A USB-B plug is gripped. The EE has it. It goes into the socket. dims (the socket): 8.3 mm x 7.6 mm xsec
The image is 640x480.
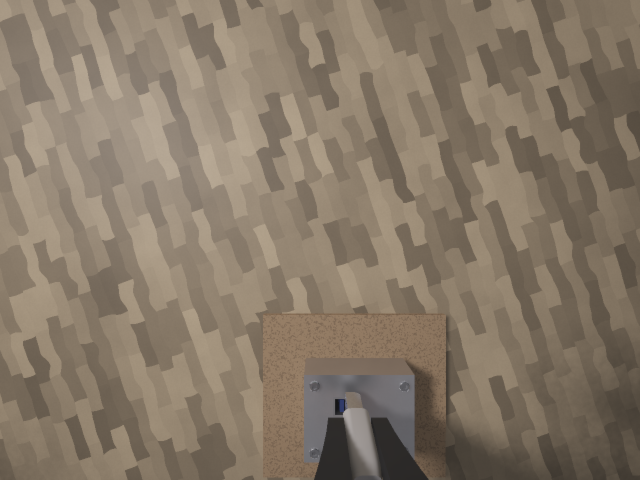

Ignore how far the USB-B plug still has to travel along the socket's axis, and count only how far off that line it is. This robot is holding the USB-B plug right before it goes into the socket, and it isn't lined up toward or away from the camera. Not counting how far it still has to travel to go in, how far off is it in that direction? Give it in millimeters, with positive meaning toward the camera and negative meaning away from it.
+6 mm
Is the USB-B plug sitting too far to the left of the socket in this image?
No
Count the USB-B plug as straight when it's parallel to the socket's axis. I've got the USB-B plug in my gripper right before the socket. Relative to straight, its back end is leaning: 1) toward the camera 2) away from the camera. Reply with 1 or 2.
2
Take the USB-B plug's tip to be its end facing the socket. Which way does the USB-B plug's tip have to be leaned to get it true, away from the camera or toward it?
Away
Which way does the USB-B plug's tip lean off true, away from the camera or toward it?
Toward
